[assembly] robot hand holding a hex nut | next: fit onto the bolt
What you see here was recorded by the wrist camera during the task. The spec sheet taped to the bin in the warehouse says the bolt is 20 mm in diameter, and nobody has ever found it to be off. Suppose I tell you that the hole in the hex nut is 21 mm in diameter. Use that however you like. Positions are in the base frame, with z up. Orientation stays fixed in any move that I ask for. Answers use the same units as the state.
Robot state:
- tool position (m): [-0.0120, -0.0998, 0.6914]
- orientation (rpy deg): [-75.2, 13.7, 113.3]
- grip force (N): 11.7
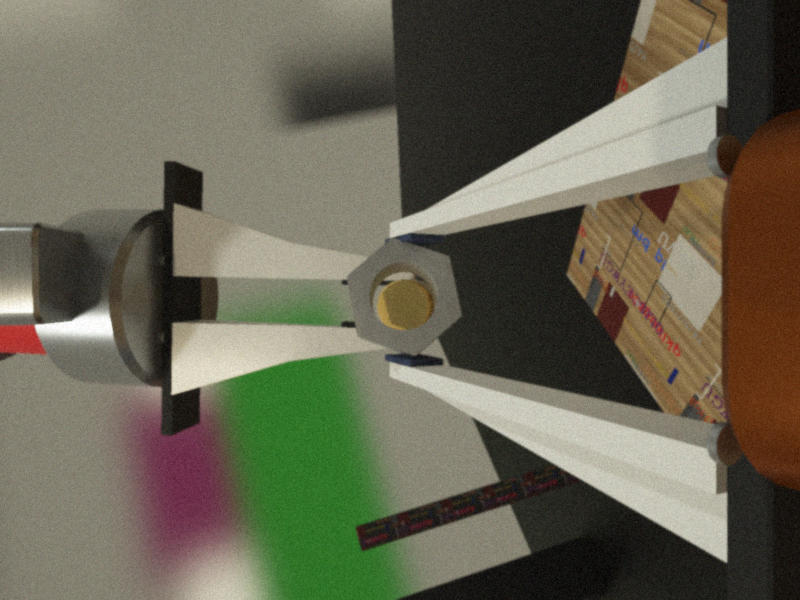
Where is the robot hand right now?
[-0.0120, -0.0998, 0.6914]
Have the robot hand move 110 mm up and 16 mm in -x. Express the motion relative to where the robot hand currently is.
[-0.0160, 0.0000, 0.1100]
